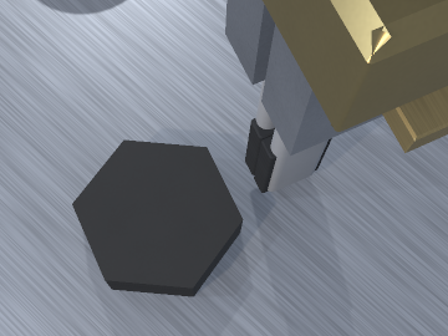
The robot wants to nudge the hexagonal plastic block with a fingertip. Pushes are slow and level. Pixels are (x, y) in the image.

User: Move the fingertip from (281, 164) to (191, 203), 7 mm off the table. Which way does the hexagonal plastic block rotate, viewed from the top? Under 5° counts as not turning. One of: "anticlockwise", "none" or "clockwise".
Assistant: none
